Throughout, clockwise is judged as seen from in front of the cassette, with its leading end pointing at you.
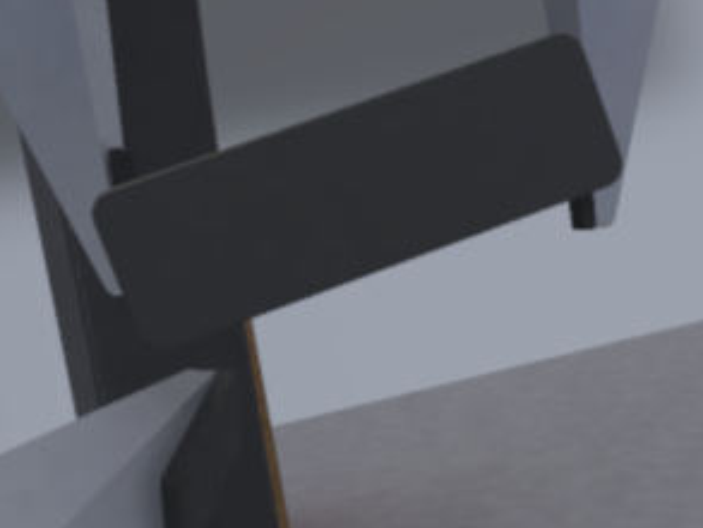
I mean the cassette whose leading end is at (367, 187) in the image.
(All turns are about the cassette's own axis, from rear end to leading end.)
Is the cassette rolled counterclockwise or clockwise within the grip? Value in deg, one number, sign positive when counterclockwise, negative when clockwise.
+12
